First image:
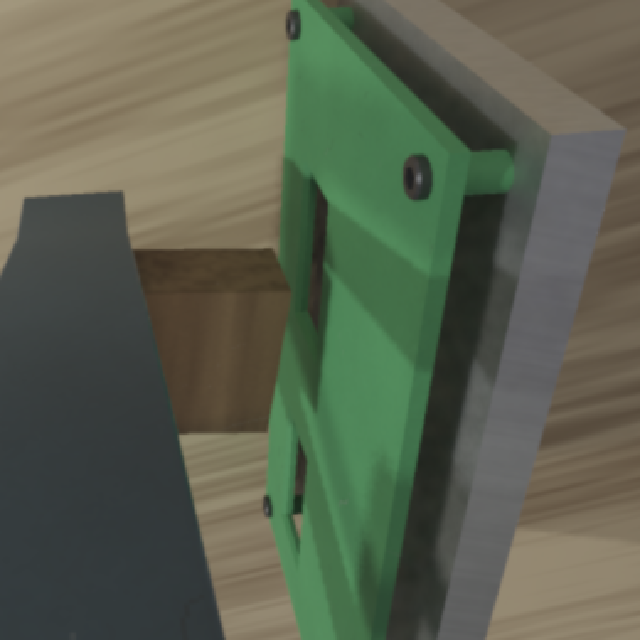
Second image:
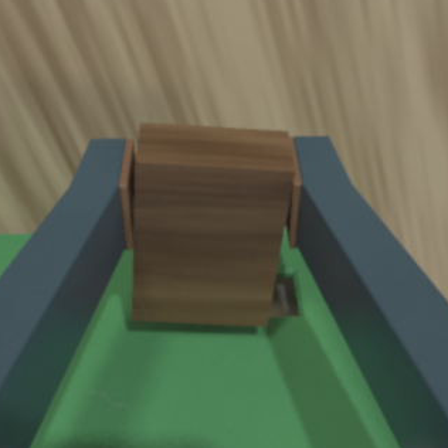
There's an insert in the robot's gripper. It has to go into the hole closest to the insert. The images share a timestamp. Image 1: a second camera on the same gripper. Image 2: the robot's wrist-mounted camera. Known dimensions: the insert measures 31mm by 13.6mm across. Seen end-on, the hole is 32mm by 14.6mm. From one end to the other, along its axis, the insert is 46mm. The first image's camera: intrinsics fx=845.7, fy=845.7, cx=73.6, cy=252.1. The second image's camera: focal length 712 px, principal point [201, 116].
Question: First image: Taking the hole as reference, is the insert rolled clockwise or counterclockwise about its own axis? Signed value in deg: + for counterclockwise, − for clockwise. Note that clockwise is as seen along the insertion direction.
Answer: -1

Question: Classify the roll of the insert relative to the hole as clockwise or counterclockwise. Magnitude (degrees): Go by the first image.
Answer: 1° clockwise

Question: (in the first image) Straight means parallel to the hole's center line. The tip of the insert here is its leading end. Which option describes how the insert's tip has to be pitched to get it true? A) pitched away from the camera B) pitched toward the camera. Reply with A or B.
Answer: B

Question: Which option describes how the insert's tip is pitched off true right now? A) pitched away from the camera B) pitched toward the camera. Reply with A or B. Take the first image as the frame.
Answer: A

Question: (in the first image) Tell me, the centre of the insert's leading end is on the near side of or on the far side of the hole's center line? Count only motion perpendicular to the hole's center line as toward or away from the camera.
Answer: Near side

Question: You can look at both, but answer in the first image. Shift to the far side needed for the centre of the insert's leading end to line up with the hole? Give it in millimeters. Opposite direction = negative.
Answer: +3.7

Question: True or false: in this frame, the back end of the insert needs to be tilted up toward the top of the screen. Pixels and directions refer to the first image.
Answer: False
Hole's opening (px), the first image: [310, 263]
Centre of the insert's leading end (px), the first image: [270, 341]
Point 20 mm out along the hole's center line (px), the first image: [201, 271]
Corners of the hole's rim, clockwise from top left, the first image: [305, 167], [327, 205], [314, 356], [295, 311]
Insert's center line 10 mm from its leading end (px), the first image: [214, 342]
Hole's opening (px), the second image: [234, 292]
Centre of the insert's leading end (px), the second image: [199, 300]
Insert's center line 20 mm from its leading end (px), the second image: [205, 238]
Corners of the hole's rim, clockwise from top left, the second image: [172, 273], [293, 270], [300, 313], [171, 316]
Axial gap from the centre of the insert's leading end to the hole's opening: 9.2 mm
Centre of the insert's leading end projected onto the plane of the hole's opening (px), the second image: [200, 327]
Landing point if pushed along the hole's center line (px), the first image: [322, 338]
